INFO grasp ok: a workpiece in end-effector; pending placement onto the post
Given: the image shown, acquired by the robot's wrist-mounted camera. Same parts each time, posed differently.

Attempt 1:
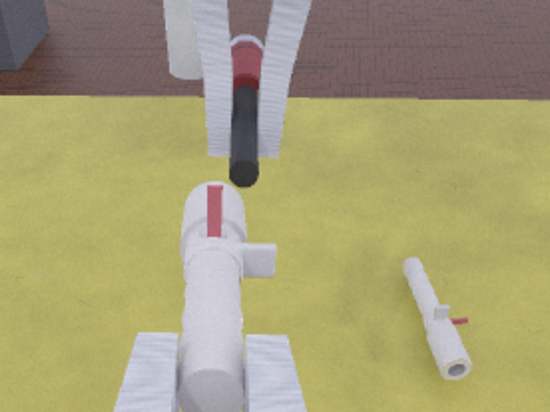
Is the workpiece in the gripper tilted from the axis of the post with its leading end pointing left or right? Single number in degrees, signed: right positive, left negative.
-1

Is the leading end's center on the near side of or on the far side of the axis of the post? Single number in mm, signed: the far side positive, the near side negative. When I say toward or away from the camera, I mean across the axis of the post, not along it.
+4.0
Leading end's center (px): (214, 210)

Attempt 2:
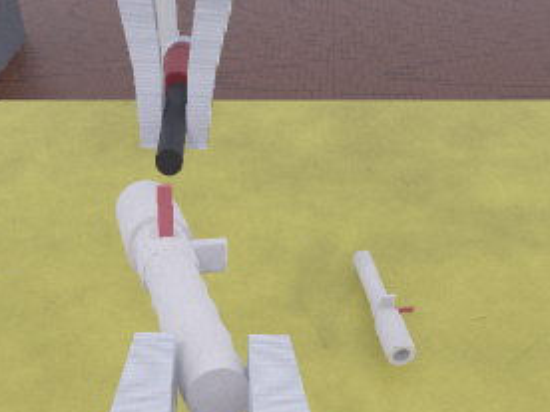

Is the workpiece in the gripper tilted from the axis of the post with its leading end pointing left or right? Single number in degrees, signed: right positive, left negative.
-10
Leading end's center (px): (145, 210)

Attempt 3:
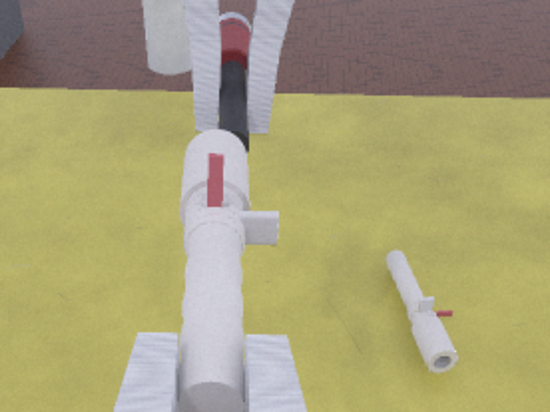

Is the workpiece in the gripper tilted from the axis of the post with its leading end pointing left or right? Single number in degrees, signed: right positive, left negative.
0

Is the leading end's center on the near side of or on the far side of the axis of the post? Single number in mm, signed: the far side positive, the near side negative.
-0.4
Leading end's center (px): (215, 159)

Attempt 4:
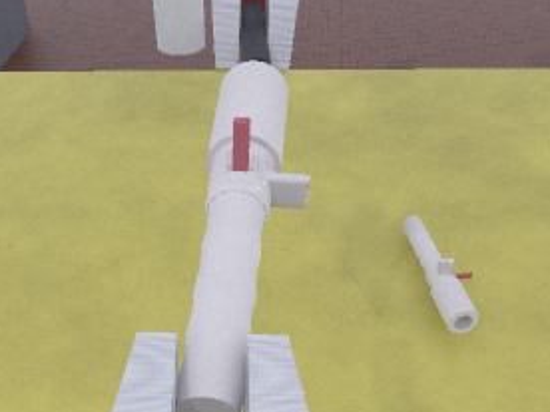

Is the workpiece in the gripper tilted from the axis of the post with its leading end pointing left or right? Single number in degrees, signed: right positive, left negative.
+8

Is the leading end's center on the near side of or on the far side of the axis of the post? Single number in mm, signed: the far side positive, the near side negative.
-2.8
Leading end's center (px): (254, 93)
